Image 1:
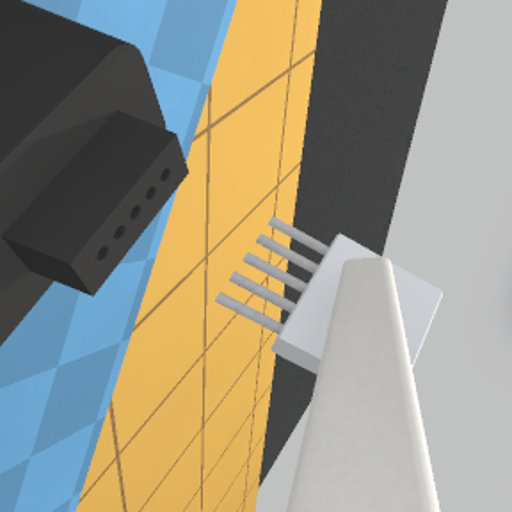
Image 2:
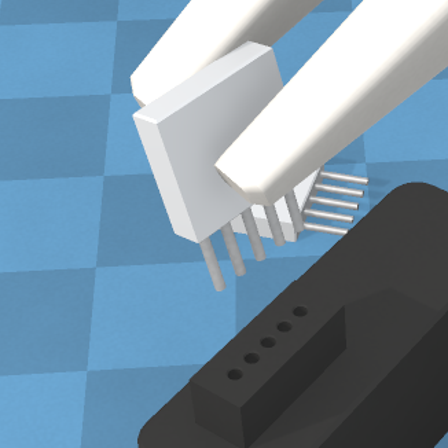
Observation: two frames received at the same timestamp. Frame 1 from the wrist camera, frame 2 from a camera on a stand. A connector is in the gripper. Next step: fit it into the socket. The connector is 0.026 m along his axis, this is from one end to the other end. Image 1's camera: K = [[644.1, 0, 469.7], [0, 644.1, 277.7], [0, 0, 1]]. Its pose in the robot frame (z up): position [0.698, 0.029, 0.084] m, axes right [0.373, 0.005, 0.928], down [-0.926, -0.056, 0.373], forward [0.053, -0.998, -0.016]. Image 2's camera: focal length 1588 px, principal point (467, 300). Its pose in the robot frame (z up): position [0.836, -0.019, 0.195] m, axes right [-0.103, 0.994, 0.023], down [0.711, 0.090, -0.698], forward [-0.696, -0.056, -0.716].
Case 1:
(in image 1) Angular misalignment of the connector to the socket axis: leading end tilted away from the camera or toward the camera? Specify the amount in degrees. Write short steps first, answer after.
If it were straight, the connector would be seen about 71° from end-on
It's seen about 84° from end-on
Its rear end leans 84 - 71 = 13° away from the camera, so its leading end points toward the camera
Answer: toward, 13°

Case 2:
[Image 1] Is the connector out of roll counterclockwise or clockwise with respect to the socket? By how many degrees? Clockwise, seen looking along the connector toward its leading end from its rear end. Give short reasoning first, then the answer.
Across its leading end, its midline runs from (215, 300) to (272, 216)
Matched to the socket, that would run from (214, 303) to (273, 213)
So it's rolled about 7° clockwise
Answer: clockwise, 7°

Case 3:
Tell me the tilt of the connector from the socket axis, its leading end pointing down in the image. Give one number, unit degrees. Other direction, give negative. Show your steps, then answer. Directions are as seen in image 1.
Leading end at (245, 256)
20 mm back along its center line: (378, 327)
If it were straight, that would be at (385, 312)
The difference has a component of 16.9 px down in the image
At about 7.45 px/mm, that's 16.9 / 7.45 = 2.3 mm
Its rear end leans asin(2.3 / 20) = 7° that way, so its leading end points up in the image
Answer: -7

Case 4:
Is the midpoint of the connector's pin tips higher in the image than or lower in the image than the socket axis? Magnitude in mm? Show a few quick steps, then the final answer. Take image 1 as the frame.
Leading end at (245, 256), socket at (136, 213)
Gap along the axis ≈ 15.8 mm
Pushed straight in, it lands at (135, 212)
Its miss has a component of 0.9 px up in the image
Scale that way ≈ 7.58 px/mm
Offset = 0.9 / 7.58 = 0.1 mm
Answer: higher, 0.1 mm

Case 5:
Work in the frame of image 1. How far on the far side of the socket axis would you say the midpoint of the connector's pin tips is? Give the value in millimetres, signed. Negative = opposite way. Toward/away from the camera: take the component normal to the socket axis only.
-0.1
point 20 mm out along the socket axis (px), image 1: (274, 269)
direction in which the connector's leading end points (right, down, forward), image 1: [-0.85, -0.49, -0.20]
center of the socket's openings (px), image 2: (268, 341)
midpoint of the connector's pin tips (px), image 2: (260, 257)
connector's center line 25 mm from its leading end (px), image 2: (206, 88)
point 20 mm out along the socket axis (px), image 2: (257, 232)
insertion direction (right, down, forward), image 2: [-0.02, 0.70, 0.72]
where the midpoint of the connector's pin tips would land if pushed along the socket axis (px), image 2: (269, 342)

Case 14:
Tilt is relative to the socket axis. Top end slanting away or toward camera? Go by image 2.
away

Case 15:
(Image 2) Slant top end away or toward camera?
toward
